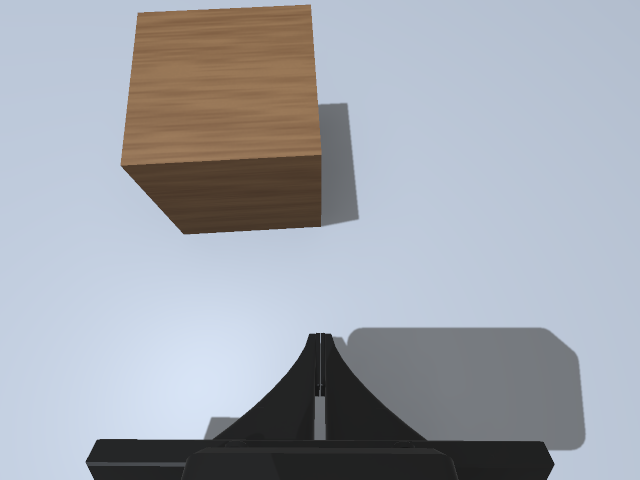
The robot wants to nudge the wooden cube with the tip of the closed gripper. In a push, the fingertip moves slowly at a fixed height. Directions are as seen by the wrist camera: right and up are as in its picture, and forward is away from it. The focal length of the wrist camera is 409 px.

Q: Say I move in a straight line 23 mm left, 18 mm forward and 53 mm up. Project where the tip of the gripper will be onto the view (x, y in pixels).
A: [257, 183]

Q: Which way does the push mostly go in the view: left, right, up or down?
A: up

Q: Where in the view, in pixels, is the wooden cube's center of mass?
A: [240, 132]

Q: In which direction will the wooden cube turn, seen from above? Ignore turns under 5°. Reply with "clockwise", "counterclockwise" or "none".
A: none
